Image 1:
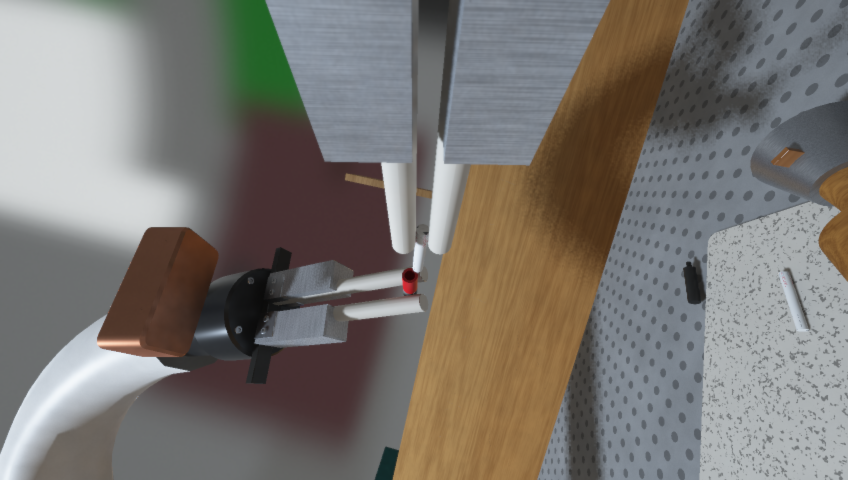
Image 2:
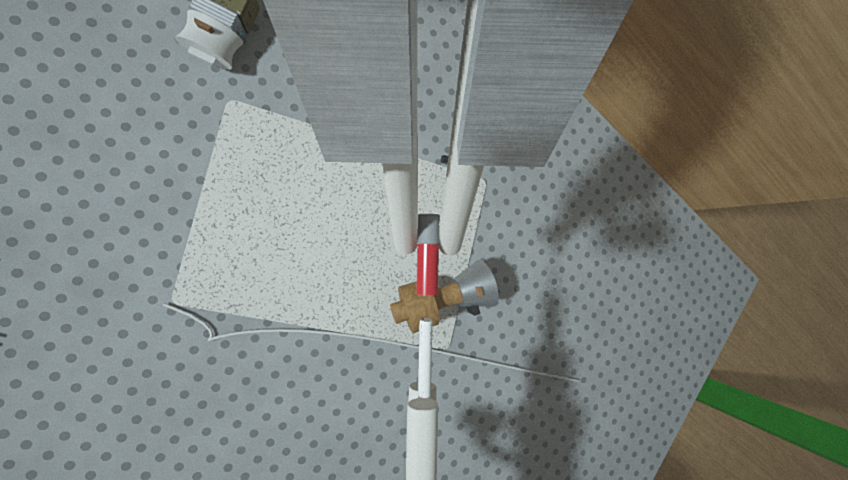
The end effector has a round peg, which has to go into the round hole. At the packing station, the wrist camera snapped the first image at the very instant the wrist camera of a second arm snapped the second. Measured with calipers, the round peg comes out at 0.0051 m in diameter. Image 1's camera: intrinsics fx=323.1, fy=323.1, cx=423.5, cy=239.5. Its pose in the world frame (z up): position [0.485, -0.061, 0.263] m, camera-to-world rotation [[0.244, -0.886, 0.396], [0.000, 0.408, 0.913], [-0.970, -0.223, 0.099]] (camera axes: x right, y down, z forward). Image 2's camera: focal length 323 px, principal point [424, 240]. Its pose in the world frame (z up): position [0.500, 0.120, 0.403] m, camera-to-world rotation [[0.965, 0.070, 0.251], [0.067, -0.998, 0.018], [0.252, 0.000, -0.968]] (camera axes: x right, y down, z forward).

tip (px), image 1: [417, 267]
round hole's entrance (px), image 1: [409, 275]
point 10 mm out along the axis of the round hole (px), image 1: [409, 268]
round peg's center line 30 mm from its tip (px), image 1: [421, 240]
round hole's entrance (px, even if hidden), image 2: [427, 293]
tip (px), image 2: [426, 319]
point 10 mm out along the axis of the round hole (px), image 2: [426, 319]
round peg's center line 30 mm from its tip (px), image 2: [424, 393]
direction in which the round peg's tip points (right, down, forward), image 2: [0.02, -1.00, -0.05]
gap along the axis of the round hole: 1.13 cm
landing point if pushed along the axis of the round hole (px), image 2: [426, 291]
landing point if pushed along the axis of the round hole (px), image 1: [417, 275]
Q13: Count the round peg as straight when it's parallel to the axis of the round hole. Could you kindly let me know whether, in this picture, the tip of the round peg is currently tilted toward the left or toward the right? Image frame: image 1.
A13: The tip is tilted toward the left.
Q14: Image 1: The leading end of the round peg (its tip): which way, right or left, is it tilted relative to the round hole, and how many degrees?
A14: Left, 2°
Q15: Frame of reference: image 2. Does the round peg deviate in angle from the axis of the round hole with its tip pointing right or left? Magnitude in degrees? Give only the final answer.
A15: 0 degrees
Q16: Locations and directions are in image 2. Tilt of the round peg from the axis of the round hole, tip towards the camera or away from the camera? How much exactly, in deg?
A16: towards, 2 degrees
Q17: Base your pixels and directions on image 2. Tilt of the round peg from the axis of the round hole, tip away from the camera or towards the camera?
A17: towards
